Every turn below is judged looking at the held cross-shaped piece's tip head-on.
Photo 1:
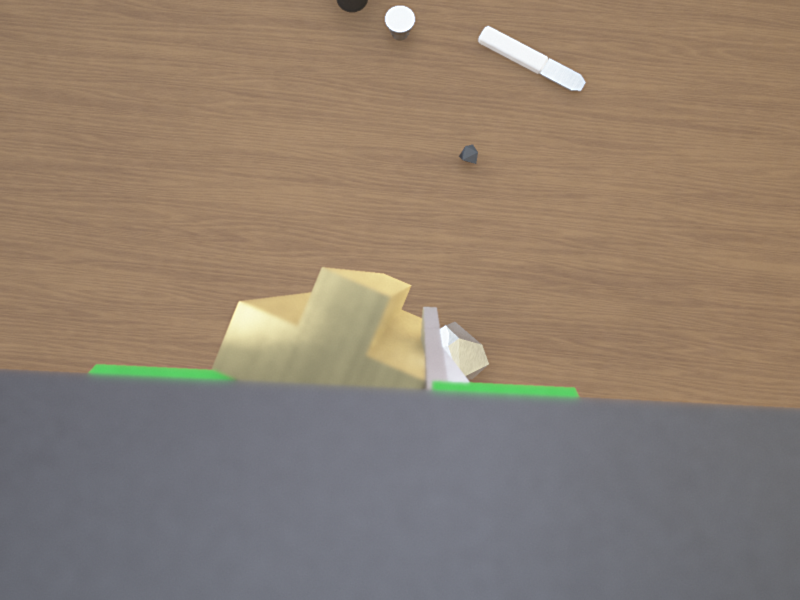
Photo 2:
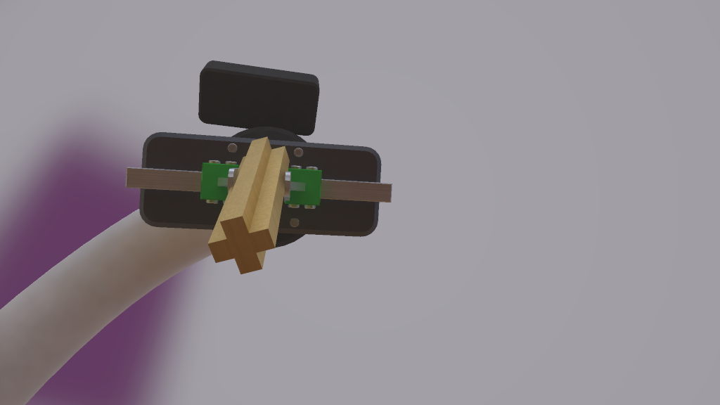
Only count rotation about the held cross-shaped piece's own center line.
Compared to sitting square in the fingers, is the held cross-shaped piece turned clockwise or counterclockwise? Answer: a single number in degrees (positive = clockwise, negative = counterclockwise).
-20.0
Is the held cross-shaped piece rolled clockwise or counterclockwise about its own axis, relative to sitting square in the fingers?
Counterclockwise
